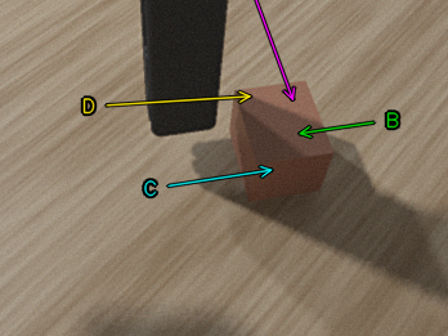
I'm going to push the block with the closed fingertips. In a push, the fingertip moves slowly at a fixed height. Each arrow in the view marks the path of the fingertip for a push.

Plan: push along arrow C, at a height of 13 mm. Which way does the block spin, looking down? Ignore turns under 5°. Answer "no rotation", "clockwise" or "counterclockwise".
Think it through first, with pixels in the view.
The push goes from (168, 185) to (271, 170).
In the view, it goes mostly right.
The center of mass is at (277, 140). Projected to the push's height, it's at (278, 135).
The push's line passes below the center of mass.
Pushing right, below the center of mass, turns it counterclockwise.
Answer: counterclockwise
